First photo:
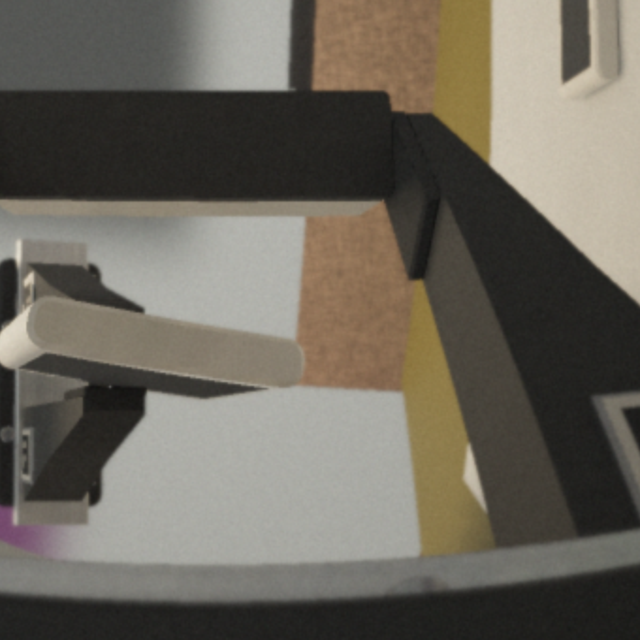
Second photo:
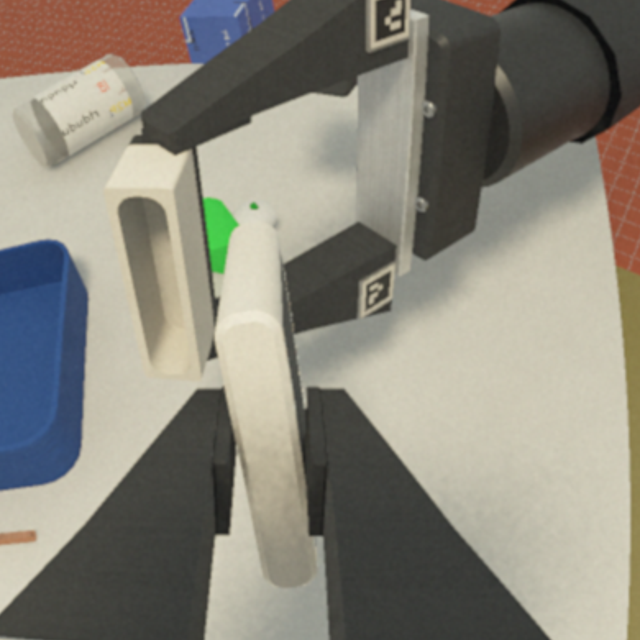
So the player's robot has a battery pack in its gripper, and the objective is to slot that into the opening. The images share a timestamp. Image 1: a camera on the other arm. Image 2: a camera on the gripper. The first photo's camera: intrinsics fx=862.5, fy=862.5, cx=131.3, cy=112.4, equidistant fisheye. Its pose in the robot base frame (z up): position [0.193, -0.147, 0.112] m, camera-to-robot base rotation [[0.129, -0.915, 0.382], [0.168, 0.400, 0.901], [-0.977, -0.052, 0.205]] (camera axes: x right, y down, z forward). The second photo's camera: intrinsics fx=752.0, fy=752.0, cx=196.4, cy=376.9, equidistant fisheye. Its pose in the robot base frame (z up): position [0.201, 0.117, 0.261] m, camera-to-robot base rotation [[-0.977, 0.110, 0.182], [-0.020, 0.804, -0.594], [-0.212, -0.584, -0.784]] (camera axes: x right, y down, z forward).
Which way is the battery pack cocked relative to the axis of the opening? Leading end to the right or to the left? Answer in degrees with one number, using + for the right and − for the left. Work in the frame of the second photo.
-2

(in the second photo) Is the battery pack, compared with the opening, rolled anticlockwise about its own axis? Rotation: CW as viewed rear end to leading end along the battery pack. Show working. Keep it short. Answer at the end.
Across its leading end, its midline runs from (255, 344) to (289, 340)
Matched to the opening, that would run from (255, 342) to (289, 342)
So it's rolled about 8° anticlockwise
Final answer: yes

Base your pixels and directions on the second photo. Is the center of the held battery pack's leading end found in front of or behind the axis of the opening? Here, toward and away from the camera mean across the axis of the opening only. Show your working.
Leading end at (272, 342), opening at (157, 294)
Gap along the axis ≈ 15.8 mm
Pushed straight in, it lands at (281, 295)
Its miss has a component of 33.2 px toward the viewer
Scale that way ≈ 3.07 px/mm
Offset = 33.2 / 3.07 = 10.8 mm
Final answer: in front

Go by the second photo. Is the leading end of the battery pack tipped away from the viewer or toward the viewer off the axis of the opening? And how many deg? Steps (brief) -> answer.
Leading end at (272, 342)
30 mm back along its center line: (272, 413)
If it were straight, that would be at (250, 451)
The difference has a component of 34.9 px toward the viewer
At about 3.28 px/mm, that's 34.9 / 3.28 = 10.6 mm
Its rear end leans asin(10.6 / 30) = 21° that way, so its leading end points away from the viewer
Final answer: 21° away

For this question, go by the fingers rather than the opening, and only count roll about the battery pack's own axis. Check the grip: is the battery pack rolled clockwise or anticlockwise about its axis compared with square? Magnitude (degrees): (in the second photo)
9° anticlockwise
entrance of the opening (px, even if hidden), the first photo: (186, 170)
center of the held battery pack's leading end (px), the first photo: (174, 344)
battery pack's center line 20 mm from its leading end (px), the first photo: (144, 354)
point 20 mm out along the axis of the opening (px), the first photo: (186, 187)
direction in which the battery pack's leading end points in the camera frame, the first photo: [0.27, -0.36, -0.89]
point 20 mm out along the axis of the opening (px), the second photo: (135, 352)
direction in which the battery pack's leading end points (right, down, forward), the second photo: [0.09, -0.47, 0.88]
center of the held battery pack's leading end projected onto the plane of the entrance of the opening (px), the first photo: (172, 347)
